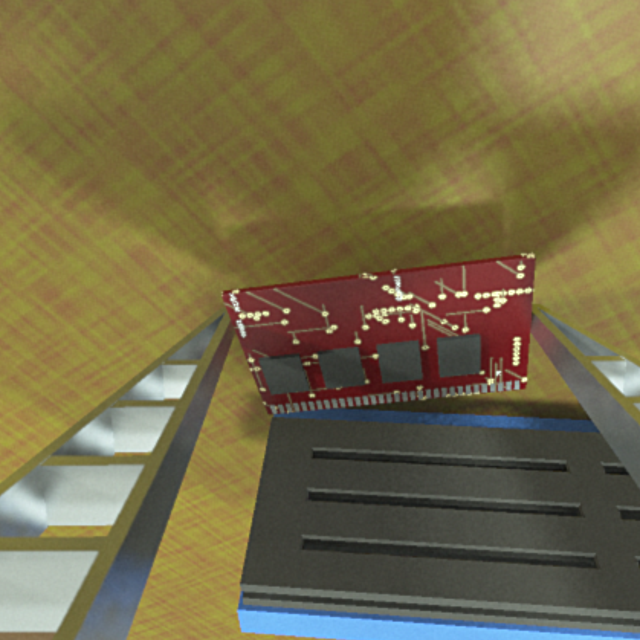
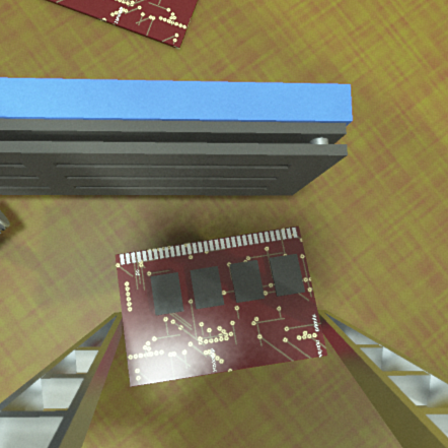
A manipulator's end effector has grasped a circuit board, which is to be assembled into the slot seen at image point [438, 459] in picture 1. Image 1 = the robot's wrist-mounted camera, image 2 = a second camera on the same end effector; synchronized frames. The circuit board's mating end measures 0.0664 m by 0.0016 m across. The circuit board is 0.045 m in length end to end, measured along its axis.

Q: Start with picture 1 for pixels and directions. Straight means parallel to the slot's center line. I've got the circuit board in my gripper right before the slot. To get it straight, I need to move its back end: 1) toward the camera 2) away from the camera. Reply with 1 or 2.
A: 2
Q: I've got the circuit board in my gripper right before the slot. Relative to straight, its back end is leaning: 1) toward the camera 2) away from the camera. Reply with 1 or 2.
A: 1
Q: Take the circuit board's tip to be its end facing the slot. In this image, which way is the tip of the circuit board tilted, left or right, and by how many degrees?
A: Right, 7 degrees
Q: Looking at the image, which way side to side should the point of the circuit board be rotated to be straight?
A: Left
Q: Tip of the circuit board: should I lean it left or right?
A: Left.
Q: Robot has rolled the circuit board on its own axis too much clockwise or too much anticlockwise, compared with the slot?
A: anticlockwise
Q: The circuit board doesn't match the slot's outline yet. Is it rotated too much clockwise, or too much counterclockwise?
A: It's rotated too much counterclockwise.
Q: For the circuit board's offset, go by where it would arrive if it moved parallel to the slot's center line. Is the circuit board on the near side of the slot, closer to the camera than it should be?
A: No
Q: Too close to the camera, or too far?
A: Too far.
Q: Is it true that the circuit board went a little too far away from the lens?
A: Yes
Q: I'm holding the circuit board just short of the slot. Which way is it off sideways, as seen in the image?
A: Left.
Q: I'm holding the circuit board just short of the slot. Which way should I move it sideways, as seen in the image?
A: Right.
